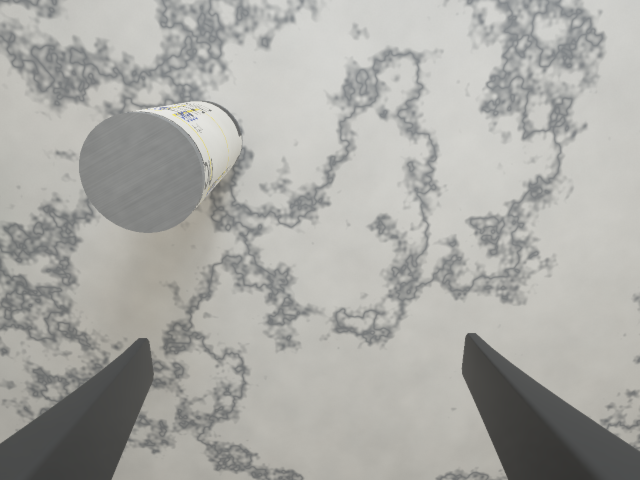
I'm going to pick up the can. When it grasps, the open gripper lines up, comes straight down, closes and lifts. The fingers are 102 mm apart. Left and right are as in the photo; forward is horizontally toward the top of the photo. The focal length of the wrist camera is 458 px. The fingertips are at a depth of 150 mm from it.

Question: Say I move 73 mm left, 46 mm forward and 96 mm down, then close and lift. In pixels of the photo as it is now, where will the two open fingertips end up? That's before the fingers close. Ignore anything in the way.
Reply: [51, 166] and [262, 164]

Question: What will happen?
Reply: It's held firmly, and lifts cleanly.

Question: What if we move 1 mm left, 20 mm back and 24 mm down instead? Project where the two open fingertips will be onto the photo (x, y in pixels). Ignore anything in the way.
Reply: [174, 365] and [435, 361]

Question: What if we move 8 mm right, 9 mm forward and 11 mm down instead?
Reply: [182, 315] and [478, 310]

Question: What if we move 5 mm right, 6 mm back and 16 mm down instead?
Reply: [182, 346] and [462, 341]
